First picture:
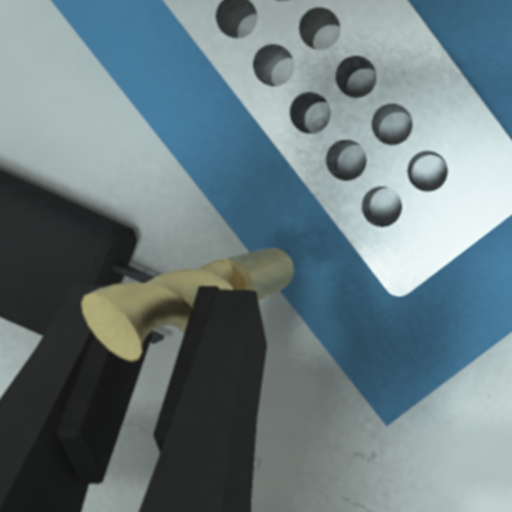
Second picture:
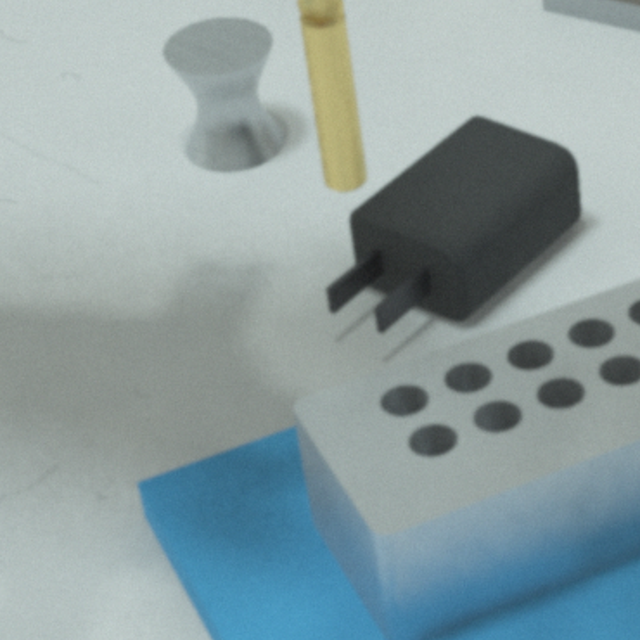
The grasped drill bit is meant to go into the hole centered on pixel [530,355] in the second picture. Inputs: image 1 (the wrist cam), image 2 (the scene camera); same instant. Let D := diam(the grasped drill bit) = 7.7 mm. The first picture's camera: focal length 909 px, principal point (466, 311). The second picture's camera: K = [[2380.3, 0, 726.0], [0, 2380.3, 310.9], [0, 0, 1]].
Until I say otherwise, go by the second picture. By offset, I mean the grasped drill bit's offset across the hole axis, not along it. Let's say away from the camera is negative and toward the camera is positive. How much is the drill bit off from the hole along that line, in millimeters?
-11 mm
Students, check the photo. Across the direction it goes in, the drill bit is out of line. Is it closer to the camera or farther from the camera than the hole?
Farther
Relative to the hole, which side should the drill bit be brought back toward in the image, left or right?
Right
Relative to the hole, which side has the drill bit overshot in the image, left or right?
Left
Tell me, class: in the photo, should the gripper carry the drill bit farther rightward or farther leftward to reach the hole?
It should carry it farther rightward.
